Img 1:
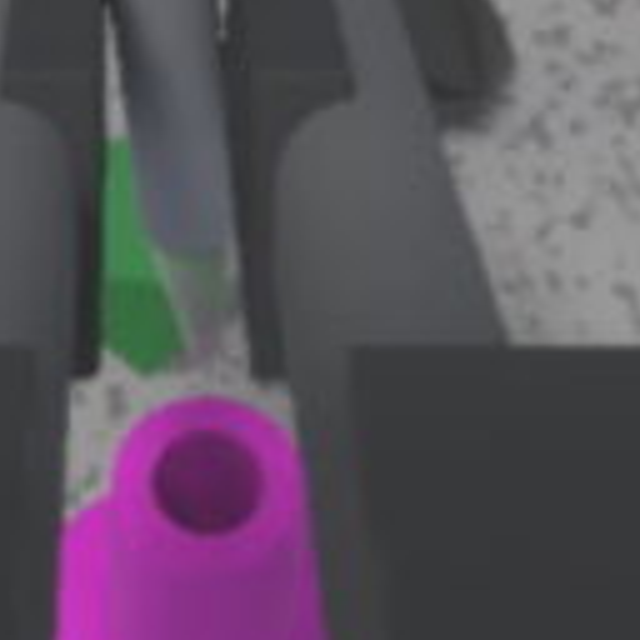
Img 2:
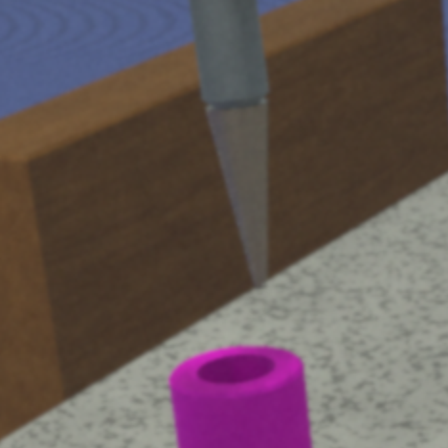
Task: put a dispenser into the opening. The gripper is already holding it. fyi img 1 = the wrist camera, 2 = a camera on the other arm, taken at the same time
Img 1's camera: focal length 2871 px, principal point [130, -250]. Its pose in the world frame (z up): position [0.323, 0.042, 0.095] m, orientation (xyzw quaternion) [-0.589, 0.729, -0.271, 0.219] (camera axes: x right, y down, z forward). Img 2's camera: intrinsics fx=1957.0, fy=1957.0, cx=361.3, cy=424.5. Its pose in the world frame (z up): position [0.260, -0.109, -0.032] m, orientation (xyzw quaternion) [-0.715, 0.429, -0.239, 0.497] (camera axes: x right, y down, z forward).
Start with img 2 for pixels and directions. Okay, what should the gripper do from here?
Tilt the dispenser's top 5° towards the camera, pivoting on its tip. Move the dispenser 3.8 mm left and 3.4 mm towards the camera. Then push it straight in.
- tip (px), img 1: [208, 372]
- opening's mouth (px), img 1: [207, 481]
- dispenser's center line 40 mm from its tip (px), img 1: [170, 53]
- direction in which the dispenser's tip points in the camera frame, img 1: [0.08, 0.68, 0.72]
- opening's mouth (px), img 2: [236, 368]
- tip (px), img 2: [261, 287]
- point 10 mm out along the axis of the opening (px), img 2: [225, 283]
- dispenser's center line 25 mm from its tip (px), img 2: [231, 62]
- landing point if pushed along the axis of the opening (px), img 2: [268, 354]
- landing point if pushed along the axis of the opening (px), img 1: [206, 421]
